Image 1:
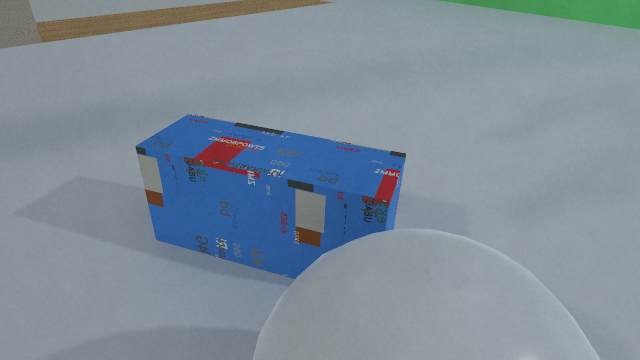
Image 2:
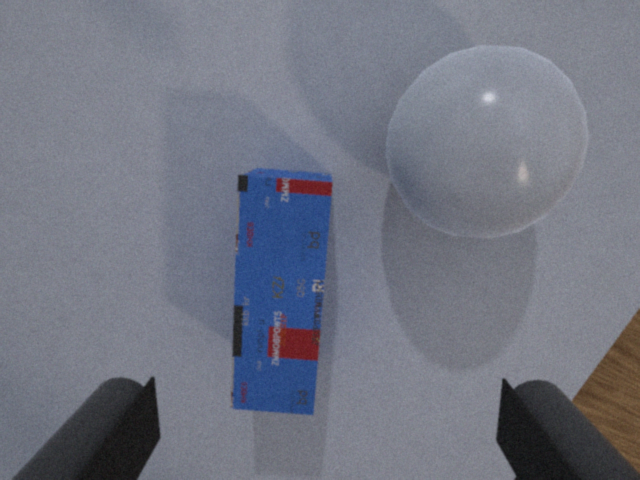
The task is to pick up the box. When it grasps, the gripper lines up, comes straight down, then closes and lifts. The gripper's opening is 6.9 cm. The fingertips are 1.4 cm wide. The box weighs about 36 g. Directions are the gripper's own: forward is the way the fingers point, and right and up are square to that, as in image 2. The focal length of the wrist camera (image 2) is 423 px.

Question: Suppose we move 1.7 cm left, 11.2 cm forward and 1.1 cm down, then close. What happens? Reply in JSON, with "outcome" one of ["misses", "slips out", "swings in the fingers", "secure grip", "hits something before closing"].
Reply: {"outcome": "secure grip"}

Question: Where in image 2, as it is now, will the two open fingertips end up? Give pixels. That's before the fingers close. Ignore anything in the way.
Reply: (218, 282) and (365, 283)

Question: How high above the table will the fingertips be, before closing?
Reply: 1.0 cm

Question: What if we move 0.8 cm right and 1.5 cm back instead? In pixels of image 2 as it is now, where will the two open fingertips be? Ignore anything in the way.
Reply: (169, 461) and (583, 465)

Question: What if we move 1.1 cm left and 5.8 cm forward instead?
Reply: (192, 303) and (397, 303)

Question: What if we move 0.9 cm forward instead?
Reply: (173, 385) and (482, 387)

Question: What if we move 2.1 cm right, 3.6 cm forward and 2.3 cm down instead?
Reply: (280, 401) and (513, 403)
